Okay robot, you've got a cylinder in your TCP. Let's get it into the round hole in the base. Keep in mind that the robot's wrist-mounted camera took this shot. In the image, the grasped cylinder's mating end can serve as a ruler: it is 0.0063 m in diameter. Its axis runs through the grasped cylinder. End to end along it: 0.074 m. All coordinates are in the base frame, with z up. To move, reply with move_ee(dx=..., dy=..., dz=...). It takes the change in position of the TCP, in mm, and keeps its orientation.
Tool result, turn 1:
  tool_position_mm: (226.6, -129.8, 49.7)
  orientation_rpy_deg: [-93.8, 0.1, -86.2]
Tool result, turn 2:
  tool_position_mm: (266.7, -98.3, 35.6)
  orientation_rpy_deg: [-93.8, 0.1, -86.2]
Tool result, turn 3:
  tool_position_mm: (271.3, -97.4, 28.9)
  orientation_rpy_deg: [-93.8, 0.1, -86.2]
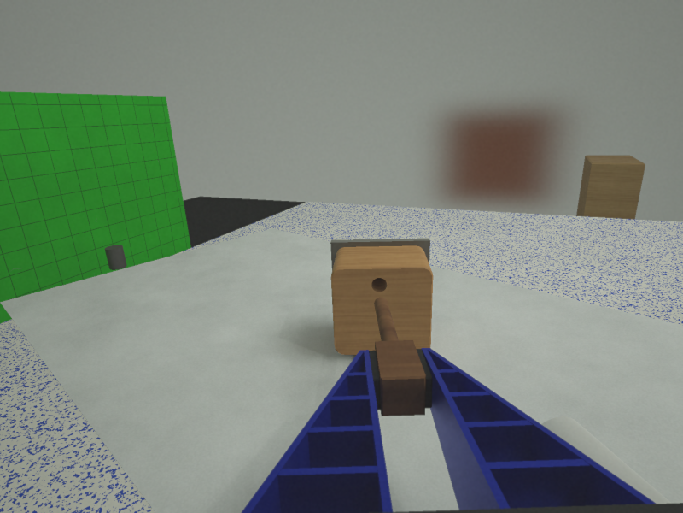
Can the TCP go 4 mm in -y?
move_ee(dx=0.0, dy=-4.0, dz=0.0)
